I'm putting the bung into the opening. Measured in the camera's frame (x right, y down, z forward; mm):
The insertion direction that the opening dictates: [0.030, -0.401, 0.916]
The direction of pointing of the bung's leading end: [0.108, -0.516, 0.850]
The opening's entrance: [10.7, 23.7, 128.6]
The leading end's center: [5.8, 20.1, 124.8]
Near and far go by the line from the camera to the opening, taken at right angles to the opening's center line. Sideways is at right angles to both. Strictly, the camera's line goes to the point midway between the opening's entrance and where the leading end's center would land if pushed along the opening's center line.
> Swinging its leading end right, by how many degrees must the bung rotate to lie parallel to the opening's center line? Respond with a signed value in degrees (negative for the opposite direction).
-5
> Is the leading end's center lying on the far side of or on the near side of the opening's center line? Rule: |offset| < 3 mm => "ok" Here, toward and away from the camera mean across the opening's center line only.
near side
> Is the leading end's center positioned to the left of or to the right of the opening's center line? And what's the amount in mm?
left, 5 mm
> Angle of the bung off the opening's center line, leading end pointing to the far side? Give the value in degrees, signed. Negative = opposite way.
-7
